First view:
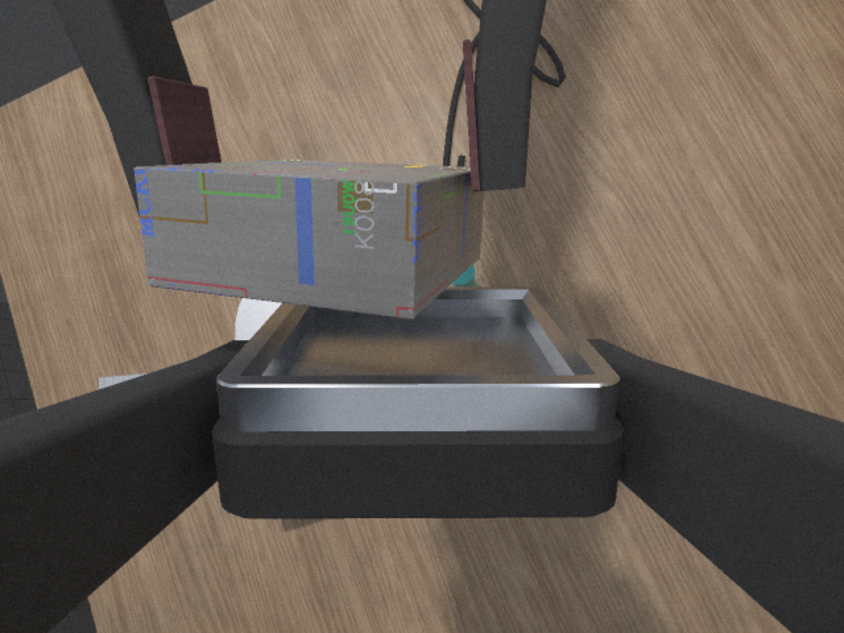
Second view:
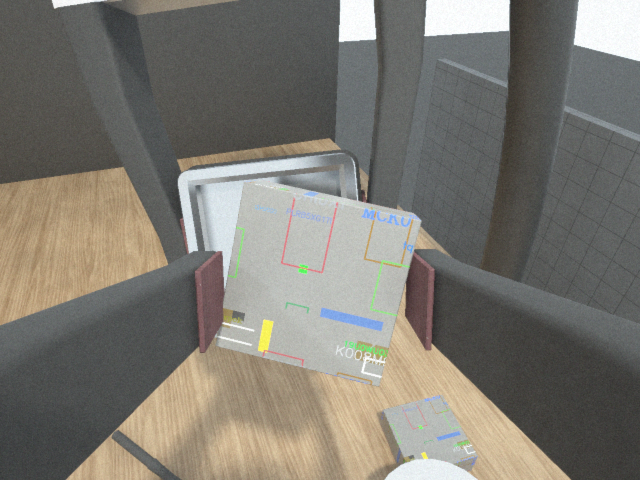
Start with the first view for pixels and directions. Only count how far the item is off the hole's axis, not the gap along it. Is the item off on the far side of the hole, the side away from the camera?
Yes
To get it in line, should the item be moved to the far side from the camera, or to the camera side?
To the camera side, 7.7 mm.
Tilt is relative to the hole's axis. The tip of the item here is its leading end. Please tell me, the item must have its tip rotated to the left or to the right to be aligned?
To the right.
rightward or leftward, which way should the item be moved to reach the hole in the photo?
rightward
